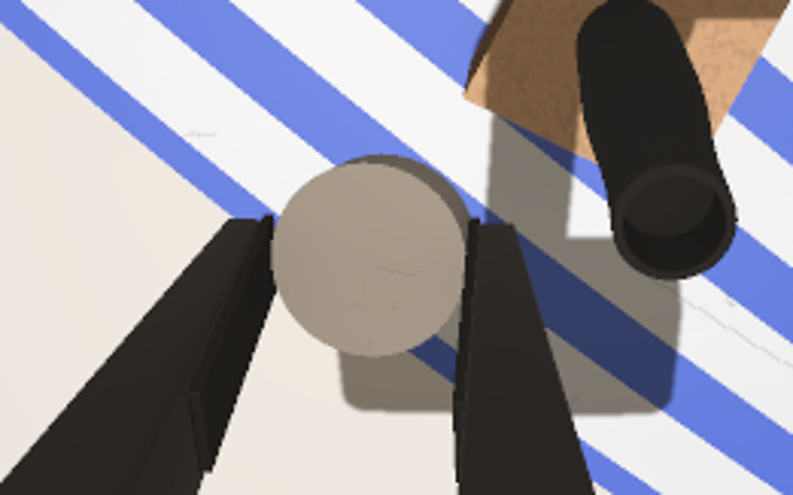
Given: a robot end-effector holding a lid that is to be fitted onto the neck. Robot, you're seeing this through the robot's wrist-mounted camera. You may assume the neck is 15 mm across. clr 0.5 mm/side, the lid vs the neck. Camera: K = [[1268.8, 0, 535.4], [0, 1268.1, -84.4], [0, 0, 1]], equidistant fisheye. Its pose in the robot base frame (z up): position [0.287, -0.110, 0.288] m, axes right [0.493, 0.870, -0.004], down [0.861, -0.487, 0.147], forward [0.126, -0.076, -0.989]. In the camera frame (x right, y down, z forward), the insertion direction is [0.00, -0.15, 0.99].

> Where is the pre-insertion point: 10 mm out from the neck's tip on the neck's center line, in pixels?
(683, 258)
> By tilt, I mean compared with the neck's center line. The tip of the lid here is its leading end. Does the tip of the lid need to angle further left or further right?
Further left
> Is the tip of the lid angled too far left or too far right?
Too far right
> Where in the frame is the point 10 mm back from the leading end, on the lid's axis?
(369, 259)
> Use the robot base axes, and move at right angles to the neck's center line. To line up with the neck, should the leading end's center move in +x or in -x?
+x
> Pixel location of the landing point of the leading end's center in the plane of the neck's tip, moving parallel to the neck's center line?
(390, 225)
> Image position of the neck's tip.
(674, 224)
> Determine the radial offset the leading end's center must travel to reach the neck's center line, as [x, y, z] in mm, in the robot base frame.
[16.3, 29.1, 0.0]
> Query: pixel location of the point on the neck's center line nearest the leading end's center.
(680, 243)
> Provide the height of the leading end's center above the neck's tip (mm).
5.9 mm
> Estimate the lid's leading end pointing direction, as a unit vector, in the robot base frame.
[0.23, -0.08, -0.97]
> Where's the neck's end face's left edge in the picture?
(611, 224)
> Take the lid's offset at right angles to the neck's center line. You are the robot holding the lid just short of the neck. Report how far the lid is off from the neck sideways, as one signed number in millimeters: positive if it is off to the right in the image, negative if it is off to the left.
-33.3 mm
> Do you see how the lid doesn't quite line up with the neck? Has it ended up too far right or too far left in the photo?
It's ended up too far left.
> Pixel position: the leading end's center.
(385, 244)
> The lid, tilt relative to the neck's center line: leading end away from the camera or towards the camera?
Away
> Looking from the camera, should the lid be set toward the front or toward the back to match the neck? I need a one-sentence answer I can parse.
It should be set toward the front.
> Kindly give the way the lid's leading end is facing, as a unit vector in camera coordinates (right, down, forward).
[0.05, 0.10, 0.99]
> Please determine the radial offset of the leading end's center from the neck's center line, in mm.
33.3 mm
